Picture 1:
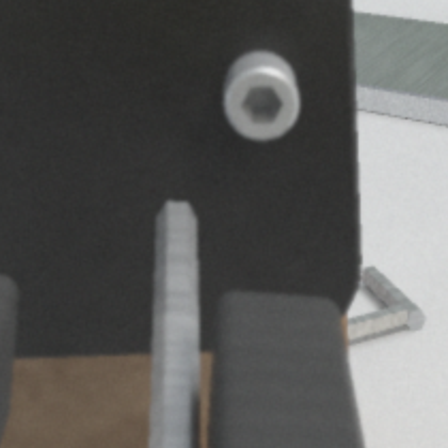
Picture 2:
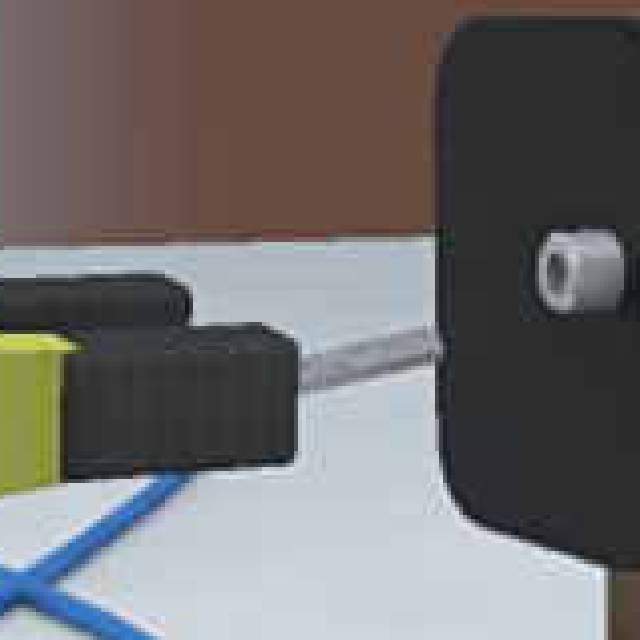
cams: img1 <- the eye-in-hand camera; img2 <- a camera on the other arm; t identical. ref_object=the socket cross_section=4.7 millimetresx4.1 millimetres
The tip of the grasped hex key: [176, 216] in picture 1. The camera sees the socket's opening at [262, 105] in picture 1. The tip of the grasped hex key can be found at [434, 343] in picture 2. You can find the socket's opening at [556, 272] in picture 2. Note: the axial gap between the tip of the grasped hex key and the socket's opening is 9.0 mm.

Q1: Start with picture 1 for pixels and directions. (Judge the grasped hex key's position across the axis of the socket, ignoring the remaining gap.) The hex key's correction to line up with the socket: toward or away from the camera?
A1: Toward

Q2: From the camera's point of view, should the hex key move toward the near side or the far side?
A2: Toward the near side.
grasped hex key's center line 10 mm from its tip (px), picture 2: [348, 365]

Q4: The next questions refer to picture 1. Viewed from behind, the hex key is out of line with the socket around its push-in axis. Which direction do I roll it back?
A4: Counterclockwise

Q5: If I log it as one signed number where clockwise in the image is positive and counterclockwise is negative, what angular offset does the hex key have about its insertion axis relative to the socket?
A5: 6°
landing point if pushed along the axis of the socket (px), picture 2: [512, 339]

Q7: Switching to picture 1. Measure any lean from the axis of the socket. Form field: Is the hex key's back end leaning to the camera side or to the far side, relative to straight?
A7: The back end leans 9° to the far side.

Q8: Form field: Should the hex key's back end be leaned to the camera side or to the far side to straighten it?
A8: The back end should be leaned 9° to the camera side.
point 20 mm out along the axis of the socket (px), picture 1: [270, 186]
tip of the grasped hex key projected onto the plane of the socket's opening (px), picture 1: [179, 177]
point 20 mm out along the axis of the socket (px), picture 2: [376, 281]

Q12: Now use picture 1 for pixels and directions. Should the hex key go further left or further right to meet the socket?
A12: right

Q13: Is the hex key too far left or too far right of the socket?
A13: left
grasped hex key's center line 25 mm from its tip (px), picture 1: [175, 411]

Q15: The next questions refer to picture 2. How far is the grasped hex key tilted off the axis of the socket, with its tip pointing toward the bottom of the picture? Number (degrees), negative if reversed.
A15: -9

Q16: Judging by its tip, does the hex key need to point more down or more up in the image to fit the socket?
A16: down
